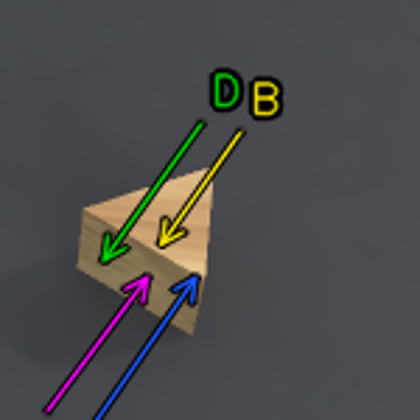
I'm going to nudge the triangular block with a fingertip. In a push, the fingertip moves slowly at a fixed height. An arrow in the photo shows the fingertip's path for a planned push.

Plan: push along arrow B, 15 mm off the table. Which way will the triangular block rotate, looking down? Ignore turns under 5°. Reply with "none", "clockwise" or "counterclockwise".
clockwise
